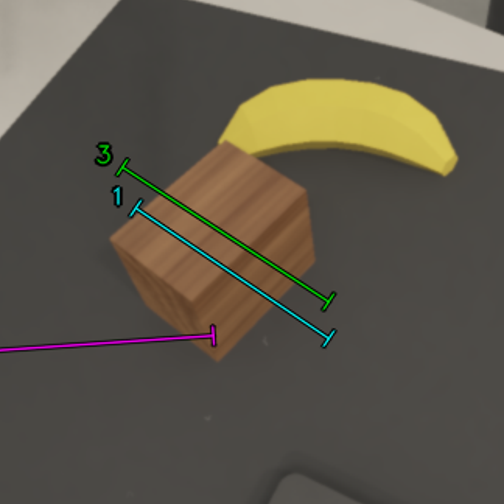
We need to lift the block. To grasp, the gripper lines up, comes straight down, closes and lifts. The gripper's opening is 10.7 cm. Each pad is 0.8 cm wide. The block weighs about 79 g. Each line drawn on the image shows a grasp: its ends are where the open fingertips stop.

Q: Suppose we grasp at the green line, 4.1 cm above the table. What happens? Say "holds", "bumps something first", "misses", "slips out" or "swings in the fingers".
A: holds
